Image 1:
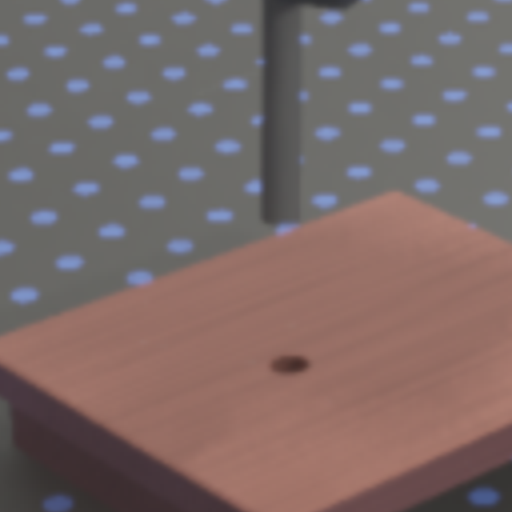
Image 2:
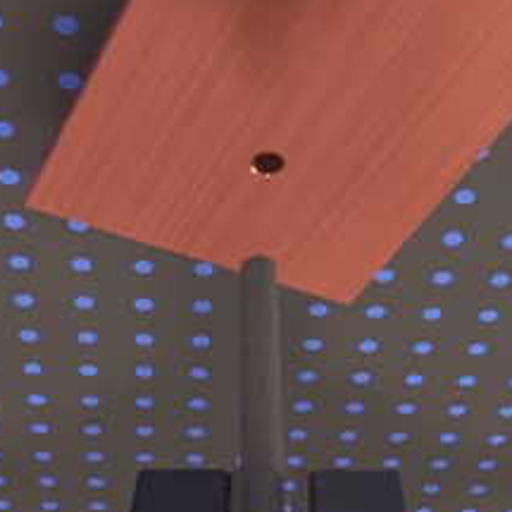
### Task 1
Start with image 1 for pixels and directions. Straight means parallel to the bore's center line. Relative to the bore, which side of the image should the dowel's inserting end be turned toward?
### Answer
Right
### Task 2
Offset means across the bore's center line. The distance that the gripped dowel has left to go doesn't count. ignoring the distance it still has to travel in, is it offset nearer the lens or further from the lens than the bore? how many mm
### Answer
further from the lens, 1.3 mm
